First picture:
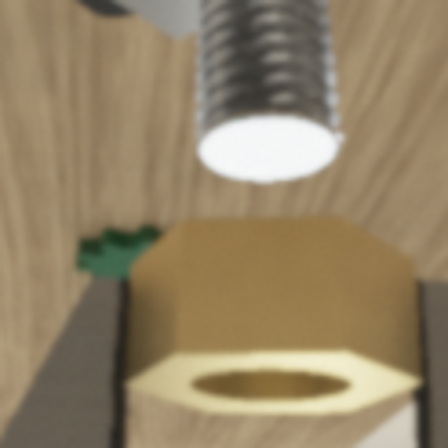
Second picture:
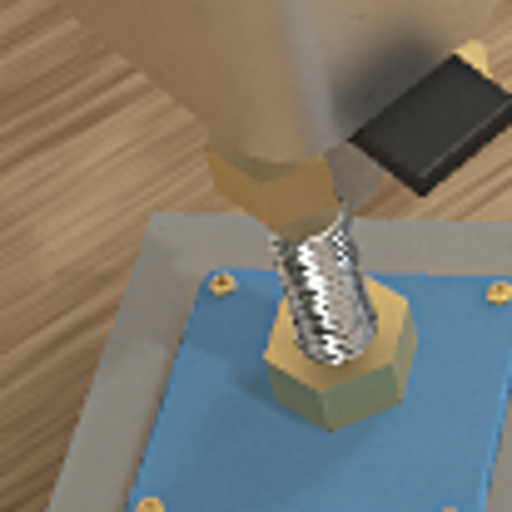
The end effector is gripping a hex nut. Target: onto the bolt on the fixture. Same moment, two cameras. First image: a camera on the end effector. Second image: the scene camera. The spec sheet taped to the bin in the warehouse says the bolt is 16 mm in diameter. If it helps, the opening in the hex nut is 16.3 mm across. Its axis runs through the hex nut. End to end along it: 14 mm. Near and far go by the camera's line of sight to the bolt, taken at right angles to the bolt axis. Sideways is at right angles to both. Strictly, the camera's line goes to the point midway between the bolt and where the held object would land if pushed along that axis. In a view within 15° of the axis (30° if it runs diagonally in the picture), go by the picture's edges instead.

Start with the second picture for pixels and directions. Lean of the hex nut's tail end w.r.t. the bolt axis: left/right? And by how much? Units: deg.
right, 1°

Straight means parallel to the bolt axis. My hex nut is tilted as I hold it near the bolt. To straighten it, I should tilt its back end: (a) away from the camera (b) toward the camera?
a

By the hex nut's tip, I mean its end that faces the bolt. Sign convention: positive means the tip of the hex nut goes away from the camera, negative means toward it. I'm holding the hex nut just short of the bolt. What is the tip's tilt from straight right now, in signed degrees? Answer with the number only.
2
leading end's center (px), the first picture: [271, 261]
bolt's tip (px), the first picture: [268, 150]
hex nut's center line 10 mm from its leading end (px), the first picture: [271, 352]
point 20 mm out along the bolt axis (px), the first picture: [275, 323]
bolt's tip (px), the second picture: [304, 210]
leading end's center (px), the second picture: [293, 166]
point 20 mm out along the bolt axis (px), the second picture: [286, 142]
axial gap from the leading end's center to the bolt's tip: 13.1 mm
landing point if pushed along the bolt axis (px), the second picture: [305, 210]
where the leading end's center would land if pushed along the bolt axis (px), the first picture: [267, 151]
